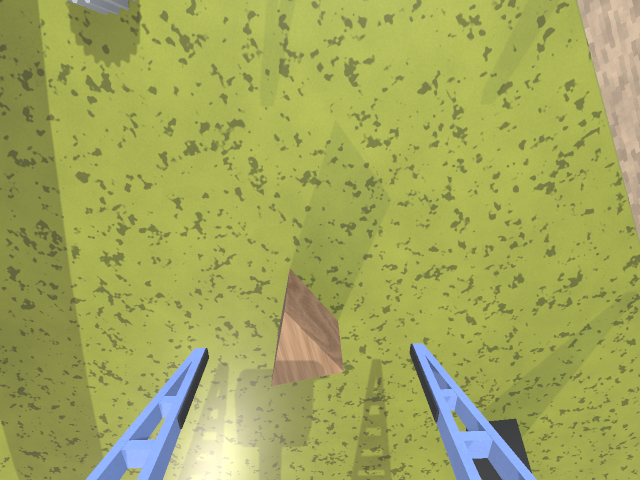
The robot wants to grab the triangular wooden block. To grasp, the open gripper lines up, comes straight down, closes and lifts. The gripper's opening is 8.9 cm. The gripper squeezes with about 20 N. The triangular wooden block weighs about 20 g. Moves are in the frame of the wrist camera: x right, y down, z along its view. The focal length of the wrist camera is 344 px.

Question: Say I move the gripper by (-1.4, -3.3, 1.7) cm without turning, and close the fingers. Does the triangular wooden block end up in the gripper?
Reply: No

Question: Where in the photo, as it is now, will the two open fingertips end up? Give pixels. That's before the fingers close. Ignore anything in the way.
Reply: (191, 273) and (372, 270)
